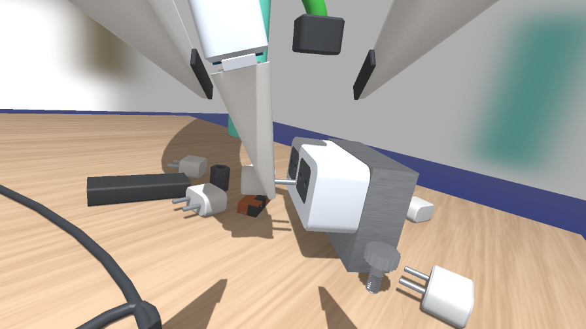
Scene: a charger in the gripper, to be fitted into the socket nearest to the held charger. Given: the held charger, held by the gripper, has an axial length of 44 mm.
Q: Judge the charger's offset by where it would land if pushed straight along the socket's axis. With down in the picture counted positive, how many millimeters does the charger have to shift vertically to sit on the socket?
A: -2.9 mm

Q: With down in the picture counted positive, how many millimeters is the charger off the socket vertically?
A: 2.9 mm

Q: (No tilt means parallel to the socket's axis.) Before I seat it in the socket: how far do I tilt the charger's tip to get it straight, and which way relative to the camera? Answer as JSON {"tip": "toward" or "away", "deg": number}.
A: {"tip": "away", "deg": 5}

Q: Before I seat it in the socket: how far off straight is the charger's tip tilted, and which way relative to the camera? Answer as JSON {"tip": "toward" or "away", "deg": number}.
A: {"tip": "toward", "deg": 5}

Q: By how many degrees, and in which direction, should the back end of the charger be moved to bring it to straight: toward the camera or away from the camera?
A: 5°, toward the camera

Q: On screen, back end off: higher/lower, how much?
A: Lower, 2°
